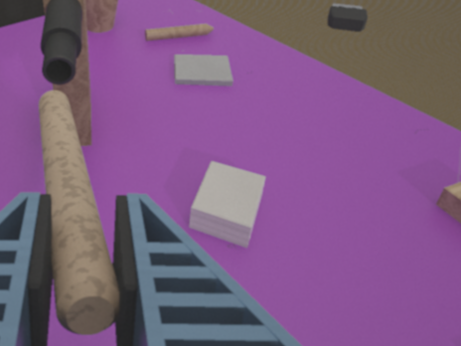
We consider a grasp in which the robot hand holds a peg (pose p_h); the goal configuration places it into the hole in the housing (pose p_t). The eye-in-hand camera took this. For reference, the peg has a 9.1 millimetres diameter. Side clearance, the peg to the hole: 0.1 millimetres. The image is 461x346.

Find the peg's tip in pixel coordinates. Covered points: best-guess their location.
(53, 103)

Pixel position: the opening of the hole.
(58, 71)

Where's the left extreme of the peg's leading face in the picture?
(42, 102)

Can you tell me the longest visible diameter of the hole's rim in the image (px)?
26

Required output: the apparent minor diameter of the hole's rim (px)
22

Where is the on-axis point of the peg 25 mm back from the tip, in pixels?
(59, 138)

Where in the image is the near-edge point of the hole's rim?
(59, 59)

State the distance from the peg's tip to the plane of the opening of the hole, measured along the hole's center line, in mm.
26.9

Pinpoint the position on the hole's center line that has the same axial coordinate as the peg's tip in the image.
(54, 117)

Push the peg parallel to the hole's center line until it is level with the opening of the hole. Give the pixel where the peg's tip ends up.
(57, 58)

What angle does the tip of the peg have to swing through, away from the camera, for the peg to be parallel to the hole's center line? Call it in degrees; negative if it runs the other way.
-16

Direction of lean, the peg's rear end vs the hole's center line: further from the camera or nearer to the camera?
Nearer

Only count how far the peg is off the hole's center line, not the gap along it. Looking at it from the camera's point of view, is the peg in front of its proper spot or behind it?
front

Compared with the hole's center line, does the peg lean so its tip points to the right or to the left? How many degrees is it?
5° left

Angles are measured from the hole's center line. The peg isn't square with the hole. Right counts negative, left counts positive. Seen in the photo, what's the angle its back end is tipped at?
-5°
